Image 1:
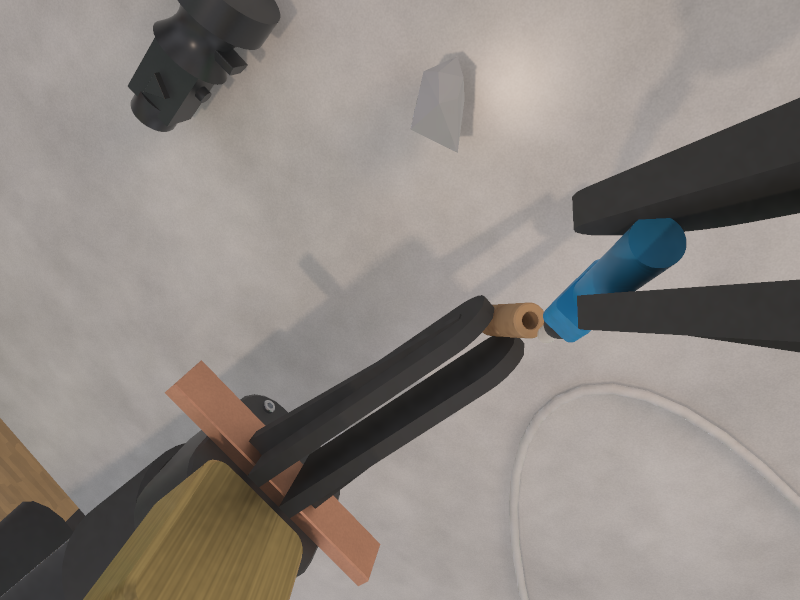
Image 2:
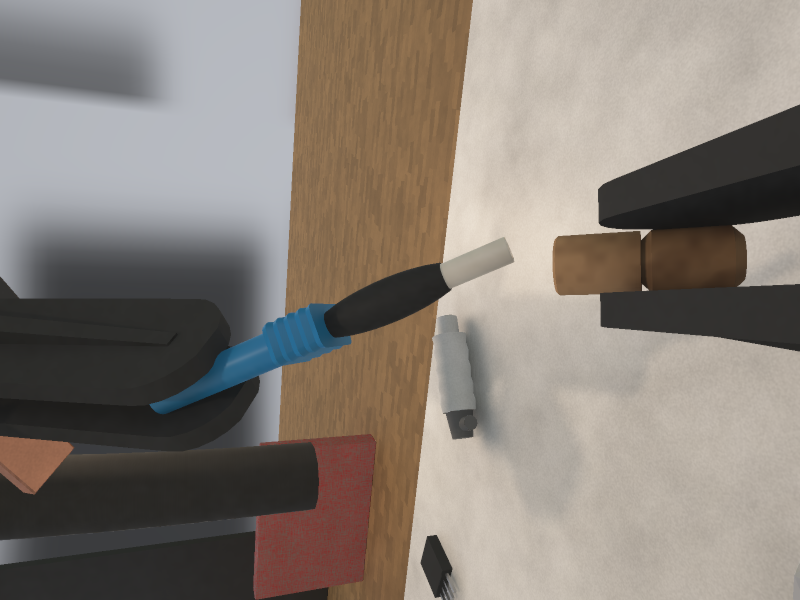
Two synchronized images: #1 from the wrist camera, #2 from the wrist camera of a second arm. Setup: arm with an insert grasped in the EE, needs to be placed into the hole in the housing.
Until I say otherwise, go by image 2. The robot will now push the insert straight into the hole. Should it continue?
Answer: Not yet. Tilt the insert's back end 20° toward the top of the picture and 9° to the far side, pivoting on its leading end. Move the insert 2.9 mm toward the bottom of the picture and 1.8 mm to the far side. Then guide it straight in.
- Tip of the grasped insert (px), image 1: [546, 334]
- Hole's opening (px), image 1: [530, 320]
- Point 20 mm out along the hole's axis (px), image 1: [575, 320]
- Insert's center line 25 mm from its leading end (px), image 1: [569, 314]
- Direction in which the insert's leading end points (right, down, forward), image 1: [0.07, 0.22, 0.97]
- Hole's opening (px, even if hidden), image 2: [556, 265]
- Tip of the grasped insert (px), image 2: [509, 249]
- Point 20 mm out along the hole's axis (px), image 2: [434, 271]
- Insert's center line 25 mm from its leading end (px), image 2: [369, 308]
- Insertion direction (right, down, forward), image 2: [0.91, -0.02, -0.41]
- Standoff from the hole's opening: 6.8 mm
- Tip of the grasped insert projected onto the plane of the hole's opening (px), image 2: [554, 246]
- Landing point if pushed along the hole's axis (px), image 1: [532, 334]
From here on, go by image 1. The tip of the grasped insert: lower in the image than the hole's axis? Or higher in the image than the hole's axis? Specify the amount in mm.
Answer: 3.4 mm lower
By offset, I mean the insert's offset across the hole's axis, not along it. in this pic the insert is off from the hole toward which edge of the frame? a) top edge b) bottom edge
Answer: b
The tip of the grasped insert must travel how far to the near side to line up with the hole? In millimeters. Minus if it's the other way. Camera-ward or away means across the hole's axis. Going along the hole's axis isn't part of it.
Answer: +0.5
